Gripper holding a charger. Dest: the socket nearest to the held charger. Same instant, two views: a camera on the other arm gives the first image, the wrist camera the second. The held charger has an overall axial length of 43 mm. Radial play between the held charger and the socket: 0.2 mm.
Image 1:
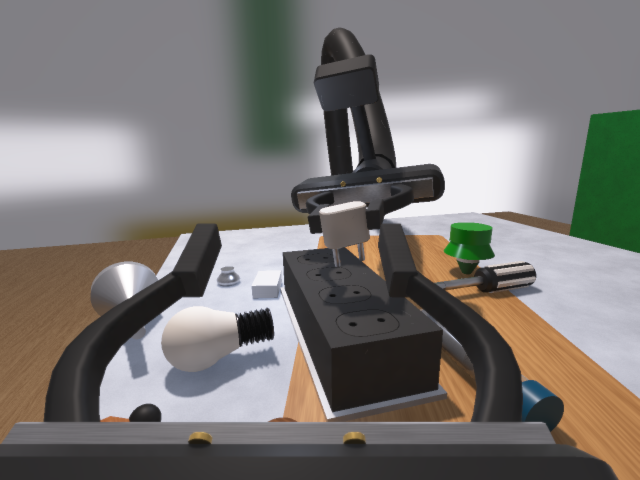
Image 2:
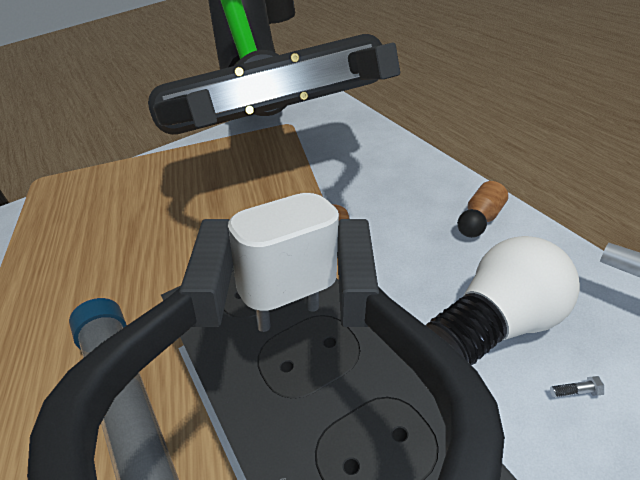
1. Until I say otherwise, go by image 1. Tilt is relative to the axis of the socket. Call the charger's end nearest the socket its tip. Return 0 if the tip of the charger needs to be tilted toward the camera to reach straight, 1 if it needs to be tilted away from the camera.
0

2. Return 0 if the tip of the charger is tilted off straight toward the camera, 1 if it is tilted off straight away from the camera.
1

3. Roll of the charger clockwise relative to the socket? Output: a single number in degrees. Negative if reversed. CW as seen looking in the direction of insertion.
0

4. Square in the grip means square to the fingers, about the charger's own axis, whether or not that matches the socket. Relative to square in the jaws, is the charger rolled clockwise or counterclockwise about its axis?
Counterclockwise

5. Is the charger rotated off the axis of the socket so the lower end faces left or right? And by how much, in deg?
Right, 8°

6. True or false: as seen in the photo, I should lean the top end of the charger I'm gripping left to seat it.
False
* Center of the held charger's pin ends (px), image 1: [350, 263]
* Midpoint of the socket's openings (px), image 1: [344, 293]
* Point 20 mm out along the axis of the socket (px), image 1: [344, 268]
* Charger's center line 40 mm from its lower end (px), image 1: [342, 210]
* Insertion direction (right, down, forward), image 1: [0.02, 0.97, 0.26]
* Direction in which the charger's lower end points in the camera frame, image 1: [0.16, 0.94, 0.31]
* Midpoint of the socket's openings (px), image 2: [308, 353]
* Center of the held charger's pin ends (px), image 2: [288, 317]
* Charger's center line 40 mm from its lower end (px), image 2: [284, 223]
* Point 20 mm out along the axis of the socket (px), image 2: [301, 321]
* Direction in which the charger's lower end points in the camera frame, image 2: [0.00, 0.80, 0.61]
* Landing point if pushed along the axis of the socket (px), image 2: [298, 357]
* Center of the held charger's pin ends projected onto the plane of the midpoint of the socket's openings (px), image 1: [350, 293]
